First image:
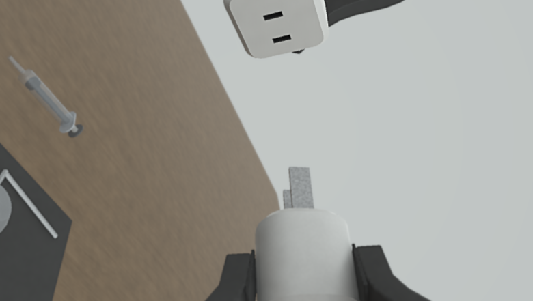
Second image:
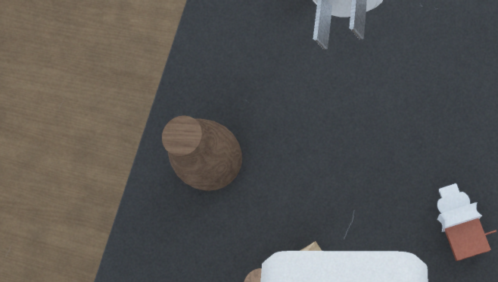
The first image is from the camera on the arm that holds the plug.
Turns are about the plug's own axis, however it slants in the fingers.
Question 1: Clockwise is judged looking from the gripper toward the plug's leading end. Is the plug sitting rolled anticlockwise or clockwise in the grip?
Clockwise
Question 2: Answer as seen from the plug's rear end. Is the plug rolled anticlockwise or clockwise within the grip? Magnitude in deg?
Clockwise, 12 degrees
